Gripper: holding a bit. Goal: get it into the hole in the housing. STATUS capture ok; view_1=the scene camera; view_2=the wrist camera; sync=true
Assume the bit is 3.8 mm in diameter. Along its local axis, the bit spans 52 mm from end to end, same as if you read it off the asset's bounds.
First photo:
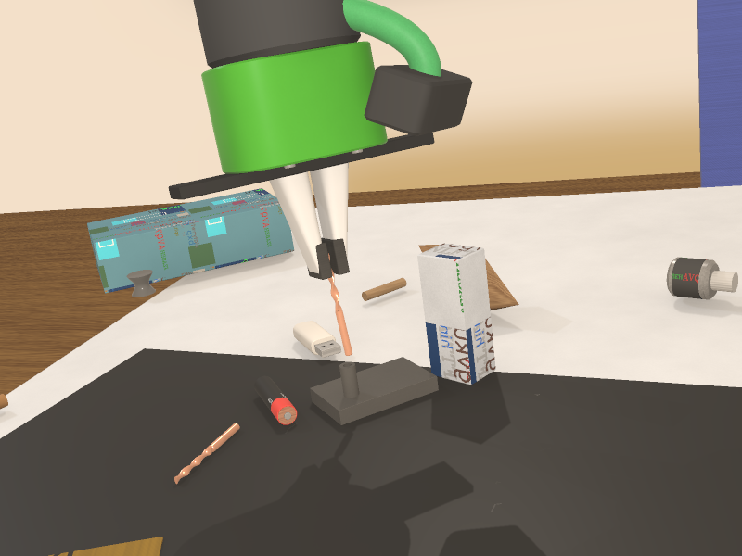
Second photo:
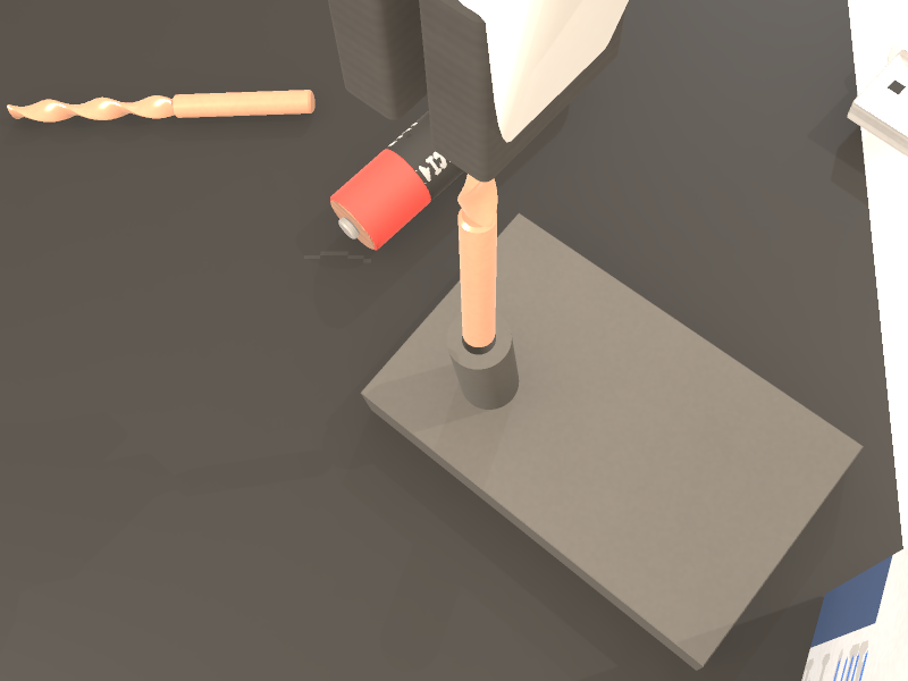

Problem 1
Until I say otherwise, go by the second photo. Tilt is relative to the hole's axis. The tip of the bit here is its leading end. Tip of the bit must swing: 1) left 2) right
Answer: 2
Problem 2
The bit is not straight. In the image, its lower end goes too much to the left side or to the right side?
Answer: left
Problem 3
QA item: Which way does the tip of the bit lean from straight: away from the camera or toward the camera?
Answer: The tip leans 6° toward the camera.
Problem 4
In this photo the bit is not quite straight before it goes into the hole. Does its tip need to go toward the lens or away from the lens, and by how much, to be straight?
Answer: Away from the lens, 6°
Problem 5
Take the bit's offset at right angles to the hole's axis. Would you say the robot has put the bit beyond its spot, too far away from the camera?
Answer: No
